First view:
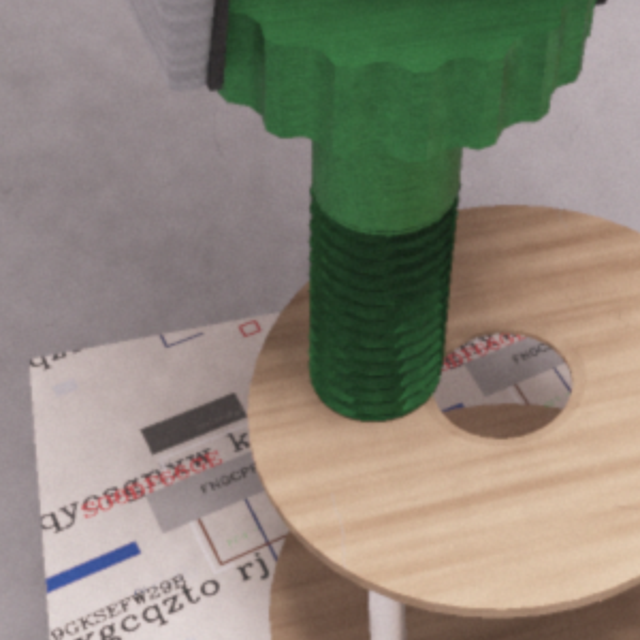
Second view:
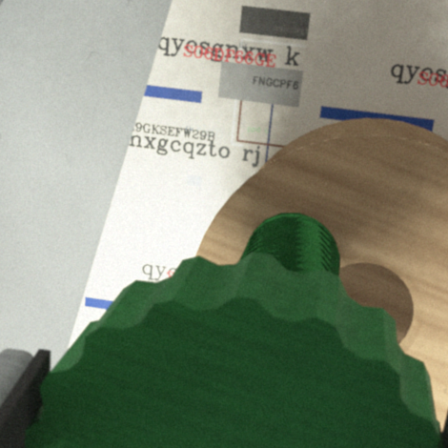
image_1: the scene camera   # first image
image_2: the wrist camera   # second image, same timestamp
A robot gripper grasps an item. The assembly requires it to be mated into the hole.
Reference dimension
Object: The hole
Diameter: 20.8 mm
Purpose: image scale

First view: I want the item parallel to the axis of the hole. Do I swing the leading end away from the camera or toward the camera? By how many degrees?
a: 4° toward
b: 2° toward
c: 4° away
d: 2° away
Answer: a

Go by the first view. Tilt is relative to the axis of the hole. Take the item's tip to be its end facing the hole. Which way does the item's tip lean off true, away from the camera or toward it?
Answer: Away

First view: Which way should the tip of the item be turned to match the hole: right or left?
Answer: Right

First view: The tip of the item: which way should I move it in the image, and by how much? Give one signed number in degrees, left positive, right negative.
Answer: -3°
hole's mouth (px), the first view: (503,378)
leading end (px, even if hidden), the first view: (376,369)
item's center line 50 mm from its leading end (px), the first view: (388,140)
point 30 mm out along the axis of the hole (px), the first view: (506,238)
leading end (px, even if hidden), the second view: (292,258)
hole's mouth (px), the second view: (363,312)
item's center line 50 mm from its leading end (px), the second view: (265,360)
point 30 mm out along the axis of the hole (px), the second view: (361,360)
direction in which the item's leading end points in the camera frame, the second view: [0.13, -0.40, 0.91]
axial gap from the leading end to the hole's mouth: 1.0 mm
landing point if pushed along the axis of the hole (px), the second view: (292,257)
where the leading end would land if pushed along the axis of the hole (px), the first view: (376,374)

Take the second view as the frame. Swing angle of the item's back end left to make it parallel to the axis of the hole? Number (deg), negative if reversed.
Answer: 1
